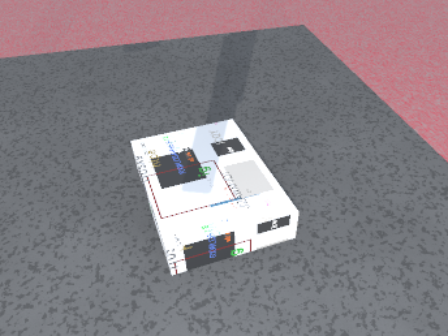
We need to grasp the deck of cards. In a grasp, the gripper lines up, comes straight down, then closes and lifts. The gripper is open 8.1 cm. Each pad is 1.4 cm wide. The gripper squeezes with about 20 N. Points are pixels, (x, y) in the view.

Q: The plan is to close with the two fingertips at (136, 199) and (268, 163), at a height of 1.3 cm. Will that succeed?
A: Yes.
